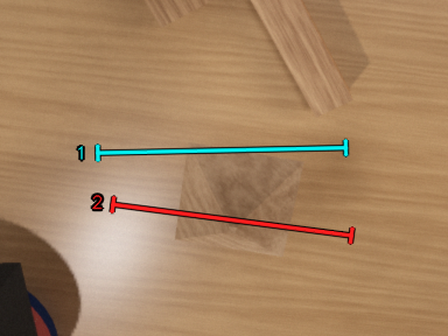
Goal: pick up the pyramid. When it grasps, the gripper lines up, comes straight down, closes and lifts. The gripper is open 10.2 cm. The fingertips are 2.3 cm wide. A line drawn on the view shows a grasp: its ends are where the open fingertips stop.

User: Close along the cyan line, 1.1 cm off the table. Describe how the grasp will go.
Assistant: The fingers miss it, and close on air.
